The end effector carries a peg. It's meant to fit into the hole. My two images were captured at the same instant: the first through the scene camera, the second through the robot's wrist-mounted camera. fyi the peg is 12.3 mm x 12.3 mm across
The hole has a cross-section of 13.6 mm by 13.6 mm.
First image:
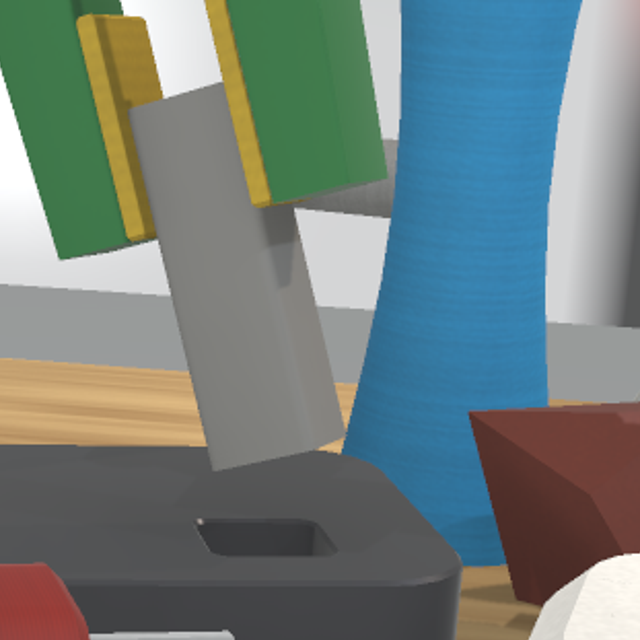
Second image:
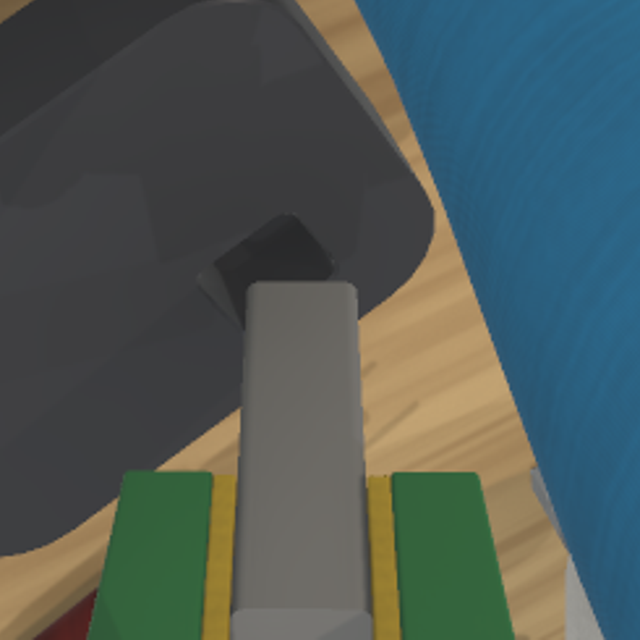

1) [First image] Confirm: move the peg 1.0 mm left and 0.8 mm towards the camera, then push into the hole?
No. Tilt the peg's back end 17° right and 11° towards the camera, pivoting on its tip. Twist it 31° counterclockwise, as seen from its back end. Then make that move, and guide it straight in.
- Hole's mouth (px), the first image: [264, 537]
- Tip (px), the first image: [280, 453]
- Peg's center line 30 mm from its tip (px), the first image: [216, 184]
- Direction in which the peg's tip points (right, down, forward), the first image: [0.24, 0.97, 0.09]
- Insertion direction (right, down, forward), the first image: [-0.03, 0.95, 0.31]
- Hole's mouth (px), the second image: [269, 275]
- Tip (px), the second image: [301, 326]
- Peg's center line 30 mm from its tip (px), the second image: [301, 562]
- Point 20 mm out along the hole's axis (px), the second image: [328, 411]
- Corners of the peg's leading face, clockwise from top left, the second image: [246, 281], [357, 282], [355, 370], [248, 370]
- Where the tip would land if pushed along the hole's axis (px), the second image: [275, 267]
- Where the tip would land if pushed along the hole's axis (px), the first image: [274, 535]
